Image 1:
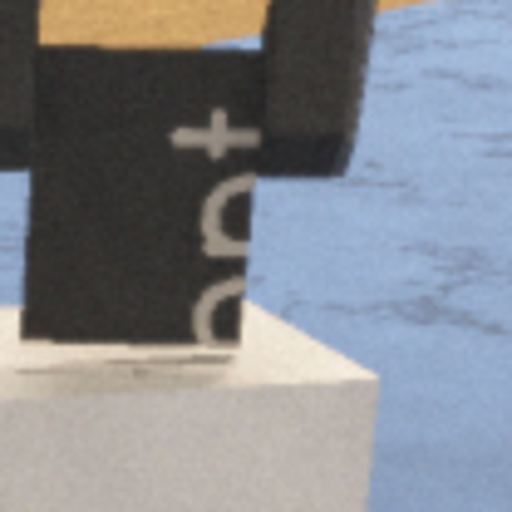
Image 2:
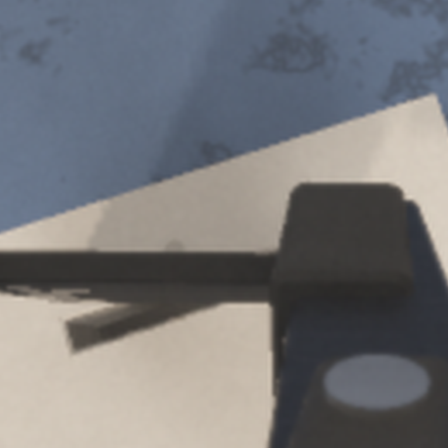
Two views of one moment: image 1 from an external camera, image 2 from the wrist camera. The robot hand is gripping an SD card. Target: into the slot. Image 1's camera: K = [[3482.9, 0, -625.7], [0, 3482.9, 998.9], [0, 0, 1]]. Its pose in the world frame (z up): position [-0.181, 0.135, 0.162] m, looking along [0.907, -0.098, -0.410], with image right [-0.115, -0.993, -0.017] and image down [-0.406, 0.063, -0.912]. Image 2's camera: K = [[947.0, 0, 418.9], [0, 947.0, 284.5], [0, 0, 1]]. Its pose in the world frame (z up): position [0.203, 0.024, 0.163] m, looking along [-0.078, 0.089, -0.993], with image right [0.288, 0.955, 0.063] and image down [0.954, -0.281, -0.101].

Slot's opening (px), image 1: [127, 364]
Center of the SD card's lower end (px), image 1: [128, 344]
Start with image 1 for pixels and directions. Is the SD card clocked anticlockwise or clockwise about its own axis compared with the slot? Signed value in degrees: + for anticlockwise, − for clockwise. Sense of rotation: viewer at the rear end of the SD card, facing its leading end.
-19
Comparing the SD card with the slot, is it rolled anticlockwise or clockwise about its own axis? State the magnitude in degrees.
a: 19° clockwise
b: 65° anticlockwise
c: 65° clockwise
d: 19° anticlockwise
a
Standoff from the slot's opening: 2.2 mm
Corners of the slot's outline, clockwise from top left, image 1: [13, 366], [229, 354], [241, 361], [22, 374]
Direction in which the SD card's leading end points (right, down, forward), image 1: [0.00, 0.93, 0.38]
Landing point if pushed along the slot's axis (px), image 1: [127, 364]
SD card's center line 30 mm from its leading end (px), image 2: [102, 268]
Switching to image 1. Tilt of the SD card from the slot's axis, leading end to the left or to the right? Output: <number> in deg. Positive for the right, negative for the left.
0
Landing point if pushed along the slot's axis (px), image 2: [189, 294]
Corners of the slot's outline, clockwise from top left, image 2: [63, 320], [303, 240], [314, 270], [73, 351]
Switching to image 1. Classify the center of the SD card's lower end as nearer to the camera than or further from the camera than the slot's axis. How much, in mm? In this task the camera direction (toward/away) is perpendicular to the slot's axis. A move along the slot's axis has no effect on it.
0.0 mm
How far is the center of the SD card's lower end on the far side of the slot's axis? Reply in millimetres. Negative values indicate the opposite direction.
0.0
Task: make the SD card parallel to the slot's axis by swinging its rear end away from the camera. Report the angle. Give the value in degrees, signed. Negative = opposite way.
-2
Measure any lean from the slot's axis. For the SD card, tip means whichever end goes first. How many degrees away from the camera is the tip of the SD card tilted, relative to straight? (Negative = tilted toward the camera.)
-2°
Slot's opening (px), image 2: [190, 295]
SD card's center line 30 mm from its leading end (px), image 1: [150, 66]
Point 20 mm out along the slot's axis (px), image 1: [140, 182]
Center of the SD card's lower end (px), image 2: [185, 292]
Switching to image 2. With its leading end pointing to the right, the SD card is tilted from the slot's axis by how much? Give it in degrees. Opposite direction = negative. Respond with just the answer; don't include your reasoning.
0
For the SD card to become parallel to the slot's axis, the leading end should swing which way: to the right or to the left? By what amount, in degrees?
0°
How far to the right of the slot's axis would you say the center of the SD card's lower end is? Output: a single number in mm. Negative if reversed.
0.0
